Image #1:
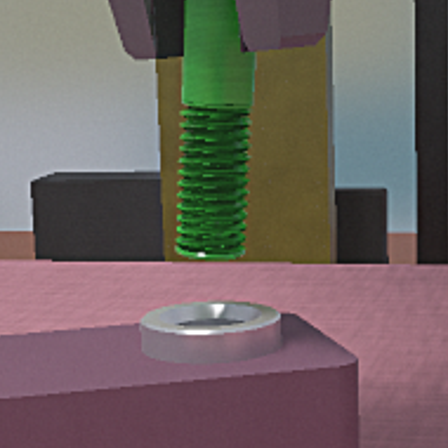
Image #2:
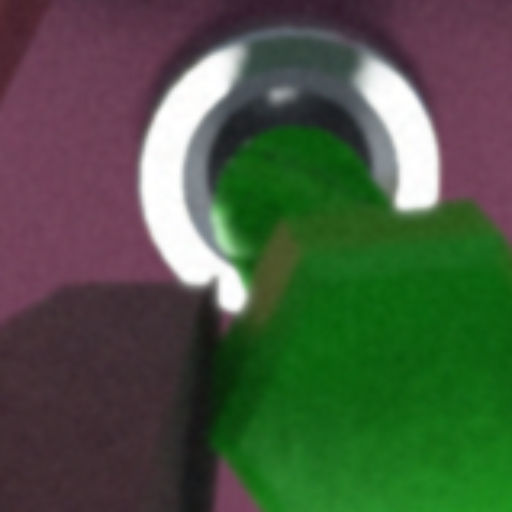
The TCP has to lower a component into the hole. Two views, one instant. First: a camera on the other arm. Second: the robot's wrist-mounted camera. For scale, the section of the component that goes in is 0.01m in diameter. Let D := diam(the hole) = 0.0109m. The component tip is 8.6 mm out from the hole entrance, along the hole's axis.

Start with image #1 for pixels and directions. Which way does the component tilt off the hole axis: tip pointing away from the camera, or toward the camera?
Away
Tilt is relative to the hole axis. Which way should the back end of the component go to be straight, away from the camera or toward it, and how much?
Away from the camera, 3 degrees.
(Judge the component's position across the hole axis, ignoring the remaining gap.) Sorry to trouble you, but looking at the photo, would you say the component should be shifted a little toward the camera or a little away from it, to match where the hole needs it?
toward
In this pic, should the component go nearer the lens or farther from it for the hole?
Nearer
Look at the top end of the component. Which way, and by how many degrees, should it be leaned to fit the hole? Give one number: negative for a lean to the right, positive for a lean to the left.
+5°
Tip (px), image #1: (210, 253)
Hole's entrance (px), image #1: (210, 314)
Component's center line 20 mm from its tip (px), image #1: (217, 108)
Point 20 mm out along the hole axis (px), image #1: (204, 171)
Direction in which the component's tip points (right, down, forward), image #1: [-0.04, 0.97, 0.25]
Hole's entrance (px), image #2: (291, 178)
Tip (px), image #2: (292, 203)
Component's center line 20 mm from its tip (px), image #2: (339, 286)
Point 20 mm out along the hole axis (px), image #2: (305, 266)
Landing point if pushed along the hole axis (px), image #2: (286, 168)
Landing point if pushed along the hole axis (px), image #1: (212, 313)
